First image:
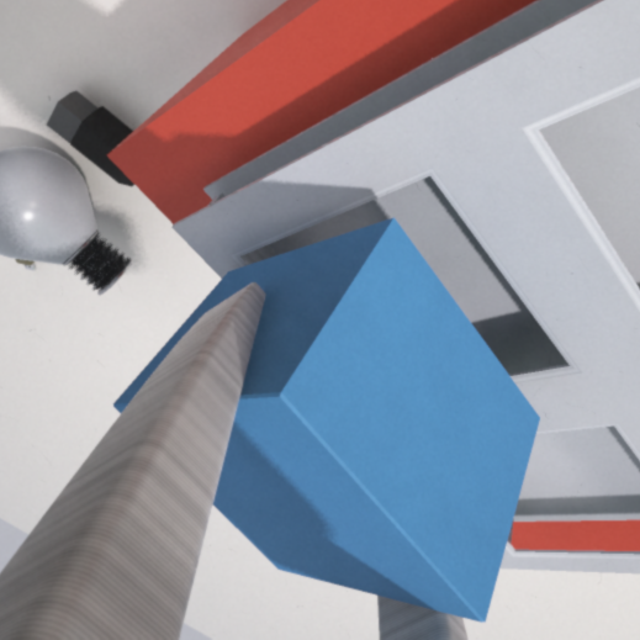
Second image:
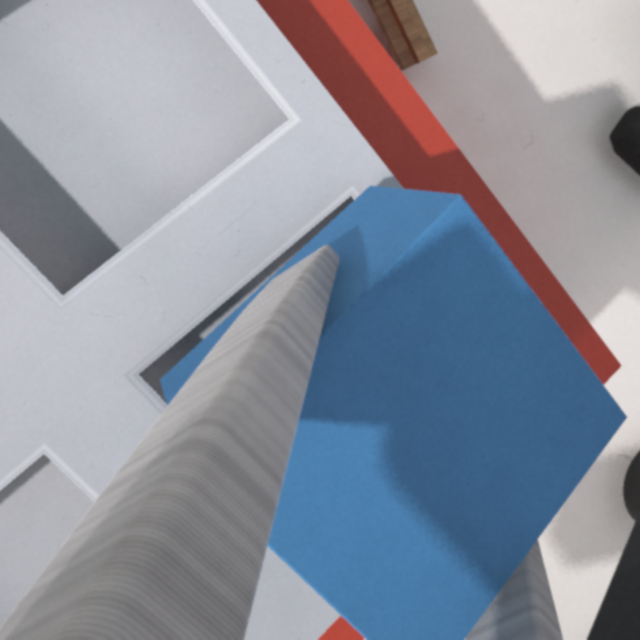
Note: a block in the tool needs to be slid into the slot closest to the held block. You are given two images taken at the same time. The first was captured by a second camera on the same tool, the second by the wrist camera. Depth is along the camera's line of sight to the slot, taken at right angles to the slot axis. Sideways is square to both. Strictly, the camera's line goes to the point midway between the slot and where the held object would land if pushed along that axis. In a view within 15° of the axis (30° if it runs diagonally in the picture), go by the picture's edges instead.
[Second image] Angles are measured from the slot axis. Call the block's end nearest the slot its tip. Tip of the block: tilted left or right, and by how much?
Left by 7.8°
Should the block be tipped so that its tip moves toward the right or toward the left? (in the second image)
Its tip should move toward the right.
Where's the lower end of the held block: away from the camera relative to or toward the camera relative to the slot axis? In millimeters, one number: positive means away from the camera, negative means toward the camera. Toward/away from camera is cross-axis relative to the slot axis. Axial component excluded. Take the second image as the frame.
-1.3
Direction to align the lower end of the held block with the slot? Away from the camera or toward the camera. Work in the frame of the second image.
away
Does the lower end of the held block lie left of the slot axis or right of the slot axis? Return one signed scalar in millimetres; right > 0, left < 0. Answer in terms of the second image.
5.2
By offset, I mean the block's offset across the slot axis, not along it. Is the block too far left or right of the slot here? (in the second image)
right
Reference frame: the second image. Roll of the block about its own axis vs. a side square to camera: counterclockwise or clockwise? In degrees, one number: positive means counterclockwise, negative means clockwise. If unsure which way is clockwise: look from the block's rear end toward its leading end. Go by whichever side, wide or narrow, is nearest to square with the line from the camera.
-8.0
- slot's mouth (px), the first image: (395,310)
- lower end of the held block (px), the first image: (372,337)
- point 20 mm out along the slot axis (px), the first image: (372,377)
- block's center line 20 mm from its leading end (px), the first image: (334,404)
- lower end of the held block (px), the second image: (354,367)
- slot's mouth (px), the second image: (332,375)
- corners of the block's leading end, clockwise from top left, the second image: (159,378), (369,185), (507,358), (339,555)
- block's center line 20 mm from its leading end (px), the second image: (389,395)
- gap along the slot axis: 6.9 mm
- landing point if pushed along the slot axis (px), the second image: (348,358)
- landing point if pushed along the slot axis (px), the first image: (379,316)
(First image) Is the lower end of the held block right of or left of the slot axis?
left
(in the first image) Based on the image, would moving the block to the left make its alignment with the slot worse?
Yes
